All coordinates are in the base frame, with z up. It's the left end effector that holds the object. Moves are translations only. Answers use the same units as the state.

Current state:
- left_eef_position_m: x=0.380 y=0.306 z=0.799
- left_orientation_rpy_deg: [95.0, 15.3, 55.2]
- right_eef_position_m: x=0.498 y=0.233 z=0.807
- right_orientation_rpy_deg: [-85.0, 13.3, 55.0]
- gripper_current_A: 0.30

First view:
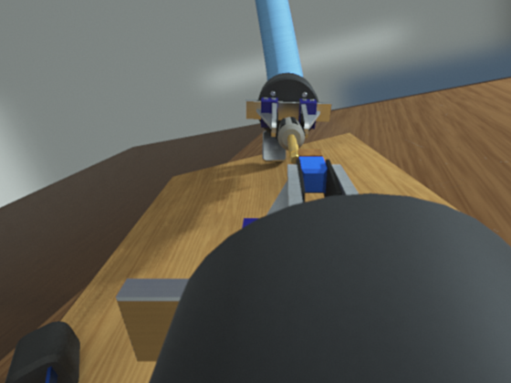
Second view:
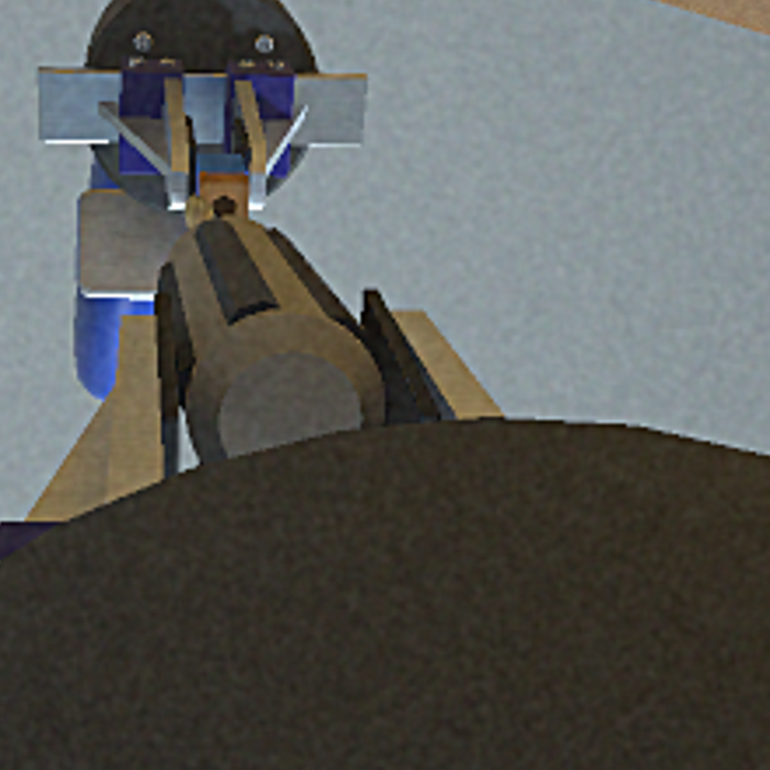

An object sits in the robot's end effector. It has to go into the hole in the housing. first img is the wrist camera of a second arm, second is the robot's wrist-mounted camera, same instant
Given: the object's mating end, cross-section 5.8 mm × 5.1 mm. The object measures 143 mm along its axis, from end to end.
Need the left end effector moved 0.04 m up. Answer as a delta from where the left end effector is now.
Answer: x=0.000 y=0.000 z=0.040

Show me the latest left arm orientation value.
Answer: [95.0, 15.3, 55.2]
